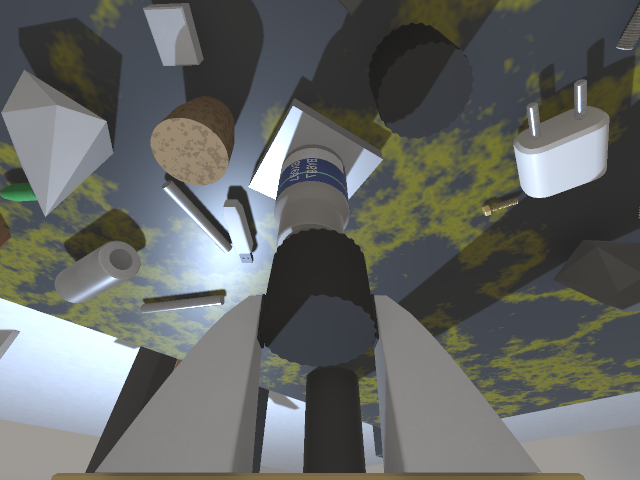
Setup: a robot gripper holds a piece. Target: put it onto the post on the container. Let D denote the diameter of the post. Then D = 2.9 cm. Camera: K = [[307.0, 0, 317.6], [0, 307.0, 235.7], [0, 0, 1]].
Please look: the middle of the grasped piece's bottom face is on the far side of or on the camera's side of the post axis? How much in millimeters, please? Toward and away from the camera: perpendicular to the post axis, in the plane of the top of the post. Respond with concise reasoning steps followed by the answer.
Leading end at (319, 265), post at (310, 248)
Gap along the axis ≈ 11.5 mm
Pushed straight on, it lands at (319, 244)
Its miss has a component of 3.7 px towards the camera
Scale that way ≈ 1.64 px/mm
Offset = 3.7 / 1.64 = 2.3 mm
=> camera's side, 2.3 mm

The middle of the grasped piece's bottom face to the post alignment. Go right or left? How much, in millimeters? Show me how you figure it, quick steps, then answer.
Leading end at (319, 265), post at (310, 248)
Gap along the axis ≈ 11.5 mm
Pushed straight on, it lands at (319, 244)
Its miss has a component of 8.5 px right
Scale that way ≈ 2.38 px/mm
Offset = 8.5 / 2.38 = 3.6 mm
=> left, 3.6 mm

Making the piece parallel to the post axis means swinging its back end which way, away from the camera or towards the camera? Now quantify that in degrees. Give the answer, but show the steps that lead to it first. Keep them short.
If it were straight, the piece would be seen about 50° from end-on
It's seen about 42° from end-on
Its back end leans 50 - 42 = 8° towards the camera, so its leading end points away from the camera
=> away, 8°
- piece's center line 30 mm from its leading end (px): (317, 330)
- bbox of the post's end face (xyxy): [277, 223, 343, 268]
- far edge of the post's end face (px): (310, 268)
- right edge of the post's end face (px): (343, 248)
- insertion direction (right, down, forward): [0.01, -0.70, 0.71]
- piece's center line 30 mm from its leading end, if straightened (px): (318, 337)
